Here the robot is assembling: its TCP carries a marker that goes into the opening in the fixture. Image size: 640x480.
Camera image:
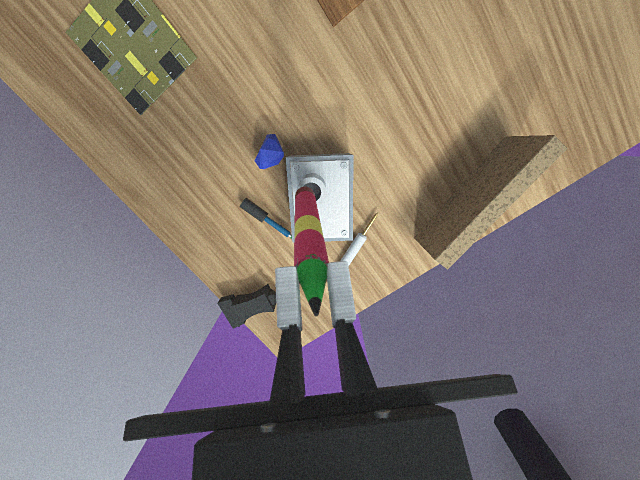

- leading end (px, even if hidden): (304, 195)
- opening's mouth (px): (311, 192)
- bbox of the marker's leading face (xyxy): [296, 187, 313, 204]
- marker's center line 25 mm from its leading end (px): (305, 205)
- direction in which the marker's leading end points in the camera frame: [-0.08, -0.43, 0.90]
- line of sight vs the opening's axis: 10 degrees

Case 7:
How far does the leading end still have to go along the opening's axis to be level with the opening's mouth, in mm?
Can't tell exactly from nearly end-on: about 9 to 34 mm. A look from the side would help.
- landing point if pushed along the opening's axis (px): (305, 193)

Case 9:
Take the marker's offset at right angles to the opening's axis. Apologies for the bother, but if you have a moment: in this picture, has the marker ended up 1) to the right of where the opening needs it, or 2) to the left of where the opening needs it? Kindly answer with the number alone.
2

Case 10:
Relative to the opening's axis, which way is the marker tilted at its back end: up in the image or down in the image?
down

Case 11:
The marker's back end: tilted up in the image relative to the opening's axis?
no

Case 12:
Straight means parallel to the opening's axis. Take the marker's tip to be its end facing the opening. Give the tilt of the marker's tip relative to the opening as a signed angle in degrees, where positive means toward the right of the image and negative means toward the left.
-5°

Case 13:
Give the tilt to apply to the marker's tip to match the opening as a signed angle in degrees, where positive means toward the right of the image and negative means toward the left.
+5°
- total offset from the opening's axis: 5 mm
